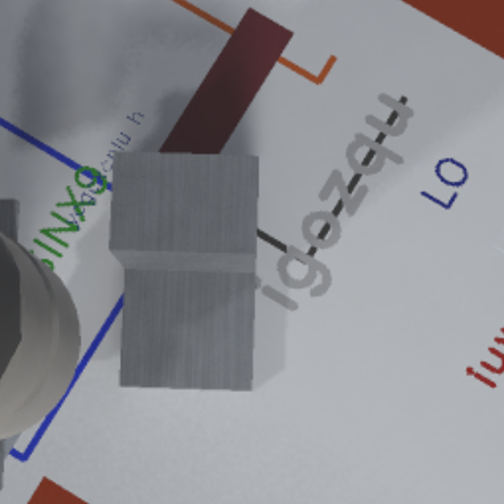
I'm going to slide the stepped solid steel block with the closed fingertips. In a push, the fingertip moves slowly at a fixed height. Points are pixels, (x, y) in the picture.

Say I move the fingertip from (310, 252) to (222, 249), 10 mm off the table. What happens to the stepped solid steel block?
It slides along with almost no turn.
